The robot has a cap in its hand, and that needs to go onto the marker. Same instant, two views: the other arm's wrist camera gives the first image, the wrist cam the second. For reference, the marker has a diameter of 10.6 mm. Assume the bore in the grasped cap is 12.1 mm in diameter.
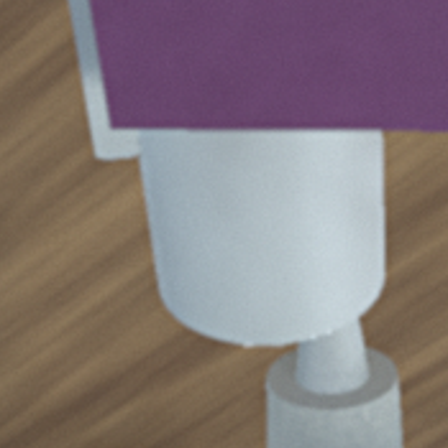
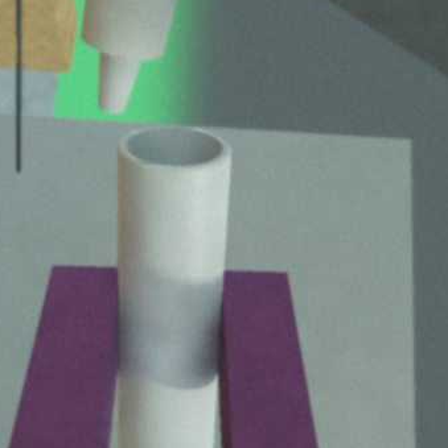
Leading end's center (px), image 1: (272,277)
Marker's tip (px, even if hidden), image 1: (328,278)
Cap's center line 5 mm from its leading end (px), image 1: (267,211)
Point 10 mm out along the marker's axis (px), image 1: (322,144)
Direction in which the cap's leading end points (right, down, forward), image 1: [-0.01, 0.76, 0.65]
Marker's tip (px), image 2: (110,107)
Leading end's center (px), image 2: (174,146)
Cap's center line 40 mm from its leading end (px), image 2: (167,400)
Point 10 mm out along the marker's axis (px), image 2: (97,182)
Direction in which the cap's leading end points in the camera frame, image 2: [0.06, -0.86, -0.50]
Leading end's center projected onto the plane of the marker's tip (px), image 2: (181,113)
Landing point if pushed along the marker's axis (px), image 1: (276,337)
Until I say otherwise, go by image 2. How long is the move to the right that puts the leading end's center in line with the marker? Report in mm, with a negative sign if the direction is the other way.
-8.4
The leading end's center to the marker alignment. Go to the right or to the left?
Left
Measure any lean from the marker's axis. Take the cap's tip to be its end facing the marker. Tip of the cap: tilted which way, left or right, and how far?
10° to the left
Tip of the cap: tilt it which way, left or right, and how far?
10° to the right
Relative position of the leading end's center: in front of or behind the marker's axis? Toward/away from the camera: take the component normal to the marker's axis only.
Behind
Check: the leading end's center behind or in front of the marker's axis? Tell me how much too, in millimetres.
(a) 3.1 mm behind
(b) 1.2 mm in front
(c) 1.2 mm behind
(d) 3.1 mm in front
a
